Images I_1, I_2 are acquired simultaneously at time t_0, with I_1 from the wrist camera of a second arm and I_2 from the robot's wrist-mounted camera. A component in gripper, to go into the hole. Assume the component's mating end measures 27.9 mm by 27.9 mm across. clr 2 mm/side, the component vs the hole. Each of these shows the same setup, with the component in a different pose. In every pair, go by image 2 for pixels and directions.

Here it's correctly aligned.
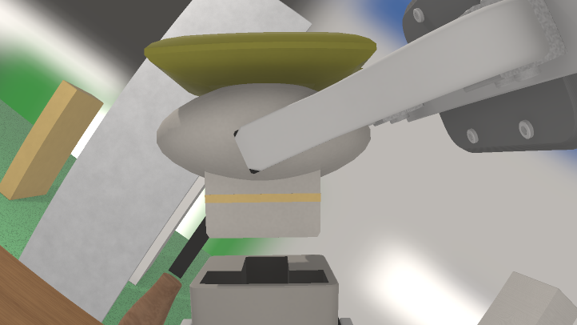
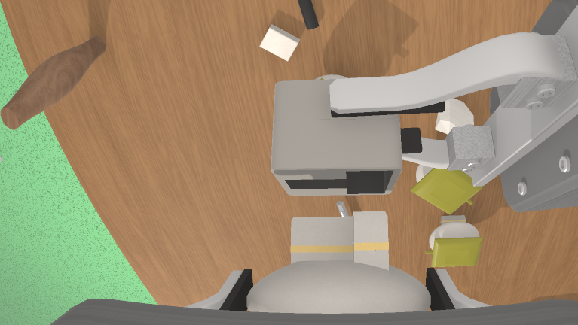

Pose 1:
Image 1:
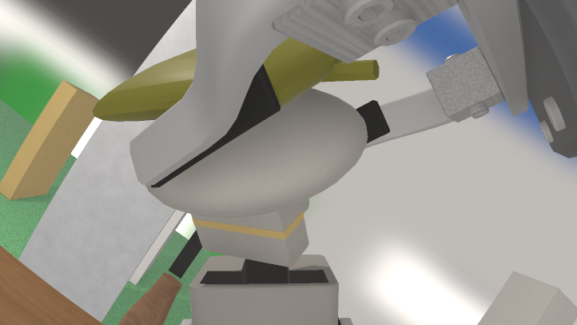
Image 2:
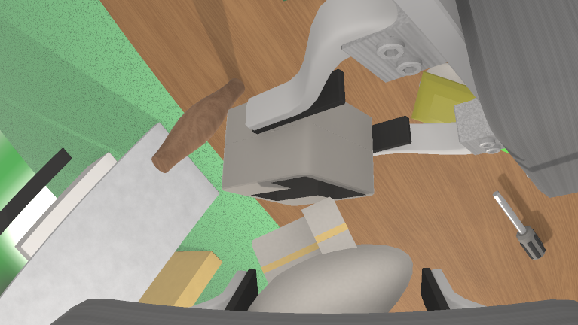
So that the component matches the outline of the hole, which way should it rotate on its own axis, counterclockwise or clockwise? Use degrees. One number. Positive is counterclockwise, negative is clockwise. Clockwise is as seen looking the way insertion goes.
33.4
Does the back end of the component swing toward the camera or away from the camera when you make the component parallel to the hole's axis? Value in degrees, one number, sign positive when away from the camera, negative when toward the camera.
6.6
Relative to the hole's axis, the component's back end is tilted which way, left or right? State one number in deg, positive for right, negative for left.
24.6
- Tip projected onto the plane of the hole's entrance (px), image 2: [294, 191]
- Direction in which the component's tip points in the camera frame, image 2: [-0.43, -0.85, 0.30]

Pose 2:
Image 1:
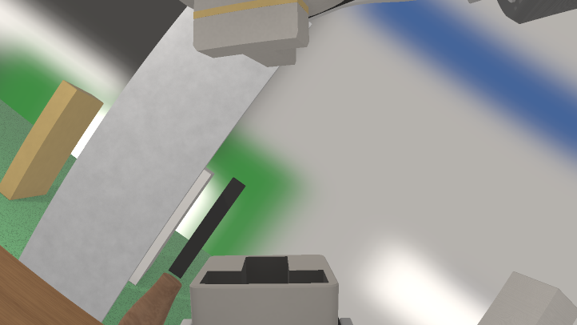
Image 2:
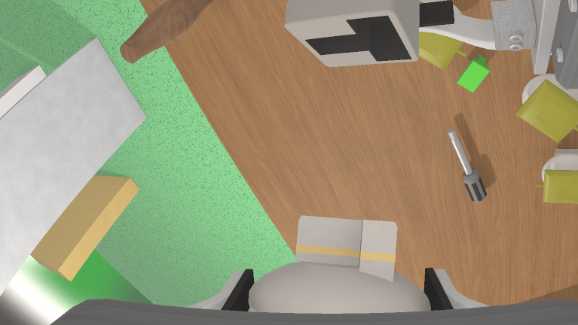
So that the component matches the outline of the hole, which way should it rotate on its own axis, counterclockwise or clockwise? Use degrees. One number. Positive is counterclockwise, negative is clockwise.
20.4
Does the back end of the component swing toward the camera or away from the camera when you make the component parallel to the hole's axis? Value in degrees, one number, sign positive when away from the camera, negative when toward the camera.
0.0
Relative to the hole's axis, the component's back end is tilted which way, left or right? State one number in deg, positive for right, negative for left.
0.0
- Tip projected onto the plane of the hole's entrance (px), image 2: [360, 42]
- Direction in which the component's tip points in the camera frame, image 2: [0.08, -0.98, 0.15]

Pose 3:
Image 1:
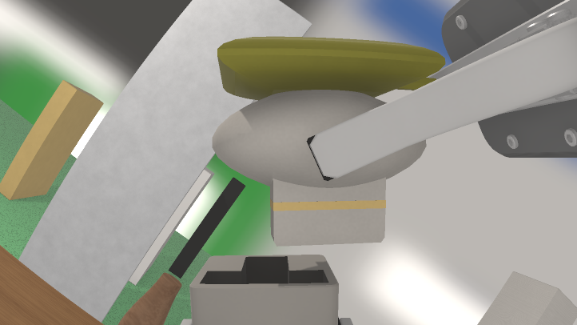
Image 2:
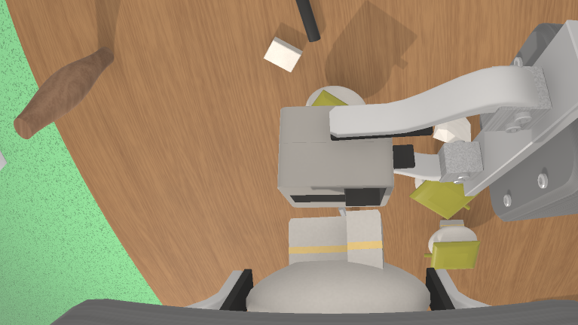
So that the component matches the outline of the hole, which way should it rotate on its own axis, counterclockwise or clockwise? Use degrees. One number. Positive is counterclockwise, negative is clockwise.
-5.3
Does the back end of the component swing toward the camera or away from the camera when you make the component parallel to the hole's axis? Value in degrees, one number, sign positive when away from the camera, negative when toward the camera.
0.0
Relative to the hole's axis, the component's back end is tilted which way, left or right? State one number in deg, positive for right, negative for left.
1.4
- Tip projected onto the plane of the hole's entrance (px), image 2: [336, 189]
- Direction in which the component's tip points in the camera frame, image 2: [-0.03, -0.96, 0.27]

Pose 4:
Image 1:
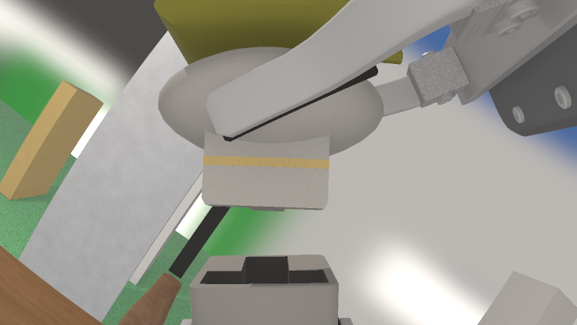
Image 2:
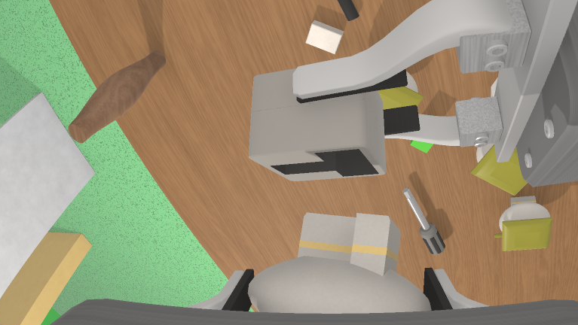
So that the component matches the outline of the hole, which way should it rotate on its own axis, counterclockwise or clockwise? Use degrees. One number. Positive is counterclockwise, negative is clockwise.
1.3
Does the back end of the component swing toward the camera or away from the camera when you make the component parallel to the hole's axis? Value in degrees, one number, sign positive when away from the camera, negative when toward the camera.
0.5
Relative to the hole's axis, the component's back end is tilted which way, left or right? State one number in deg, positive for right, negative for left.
-8.6
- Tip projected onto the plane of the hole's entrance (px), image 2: [350, 163]
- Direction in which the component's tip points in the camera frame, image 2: [0.14, -0.96, 0.26]
